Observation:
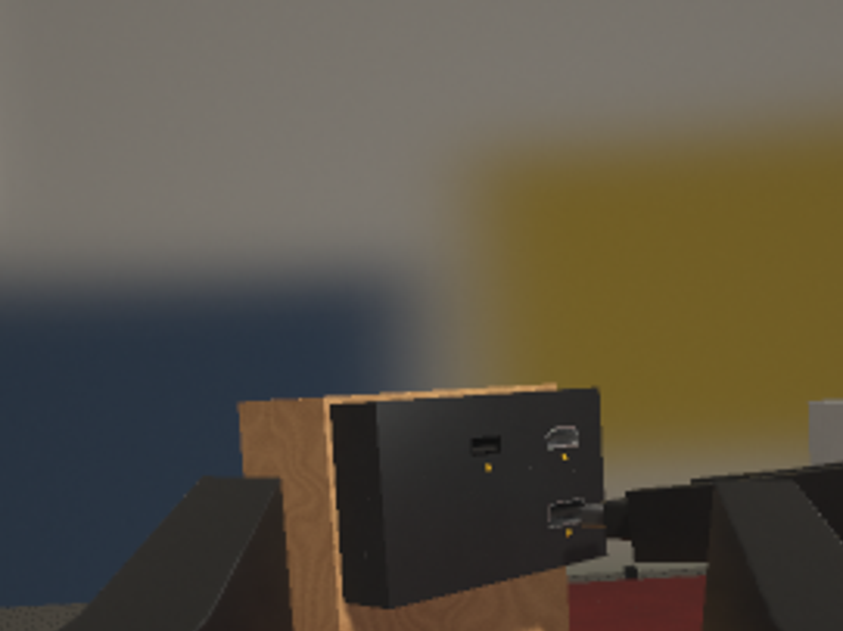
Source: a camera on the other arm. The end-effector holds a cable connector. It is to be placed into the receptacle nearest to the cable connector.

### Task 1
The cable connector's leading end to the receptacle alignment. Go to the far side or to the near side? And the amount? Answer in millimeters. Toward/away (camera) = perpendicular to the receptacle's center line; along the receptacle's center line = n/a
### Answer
0 mm
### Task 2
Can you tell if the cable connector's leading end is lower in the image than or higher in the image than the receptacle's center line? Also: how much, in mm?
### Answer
0 mm
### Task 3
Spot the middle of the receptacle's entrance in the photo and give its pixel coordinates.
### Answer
[566, 512]
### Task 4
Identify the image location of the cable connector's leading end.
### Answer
[596, 513]
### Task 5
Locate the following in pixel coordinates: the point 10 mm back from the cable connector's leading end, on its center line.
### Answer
[623, 515]
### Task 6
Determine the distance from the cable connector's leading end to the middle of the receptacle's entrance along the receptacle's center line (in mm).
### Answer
12 mm
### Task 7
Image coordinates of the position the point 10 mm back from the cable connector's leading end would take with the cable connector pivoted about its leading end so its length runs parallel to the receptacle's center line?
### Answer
[623, 515]
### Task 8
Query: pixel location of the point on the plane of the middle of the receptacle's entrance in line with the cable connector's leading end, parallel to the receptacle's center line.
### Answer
[566, 512]
